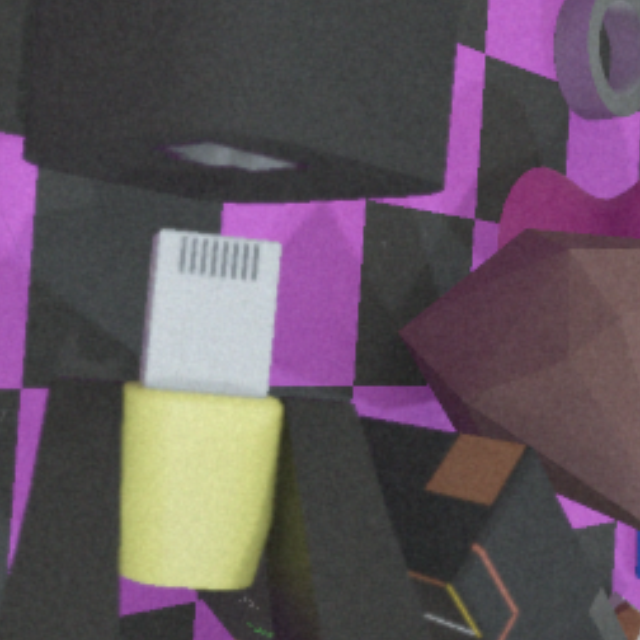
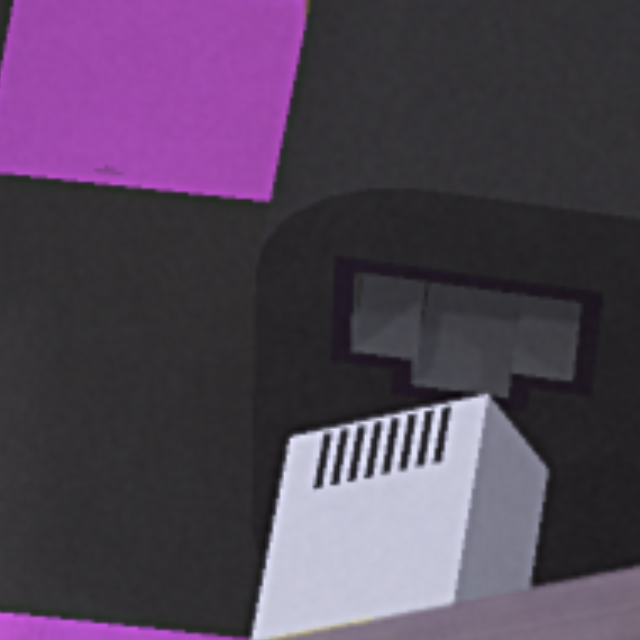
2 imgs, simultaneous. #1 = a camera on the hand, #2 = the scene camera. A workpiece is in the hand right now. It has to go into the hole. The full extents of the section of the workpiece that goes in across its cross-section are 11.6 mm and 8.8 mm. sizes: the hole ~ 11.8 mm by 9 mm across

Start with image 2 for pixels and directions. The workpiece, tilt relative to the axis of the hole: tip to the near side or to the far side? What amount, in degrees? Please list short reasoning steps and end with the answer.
If it were straight, the workpiece would be seen about 54° from end-on
It's seen about 54° from end-on
Its rear end leans 54 - 54 = 0°
Final answer: 0°
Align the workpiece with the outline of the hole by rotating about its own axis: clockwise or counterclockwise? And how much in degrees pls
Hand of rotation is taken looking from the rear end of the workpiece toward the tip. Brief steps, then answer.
Across its tip, its midline runs from (322, 470) to (519, 428)
Matched to the hole, that would run from (307, 434) to (531, 465)
So it's rolled about 31° counterclockwise
Final answer: clockwise, 31°
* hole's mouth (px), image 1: (232, 157)
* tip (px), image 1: (215, 237)
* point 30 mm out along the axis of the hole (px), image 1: (203, 459)
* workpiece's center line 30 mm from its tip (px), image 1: (185, 545)
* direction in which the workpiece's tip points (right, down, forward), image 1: [0.10, -0.99, 0.04]
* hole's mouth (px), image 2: (465, 326)
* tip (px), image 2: (419, 449)
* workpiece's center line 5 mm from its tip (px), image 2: (405, 528)
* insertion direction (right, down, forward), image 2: [0.14, -0.85, 0.50]
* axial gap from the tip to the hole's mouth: 8.2 mm
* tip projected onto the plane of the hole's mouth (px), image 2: (441, 322)
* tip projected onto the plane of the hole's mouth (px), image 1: (223, 154)
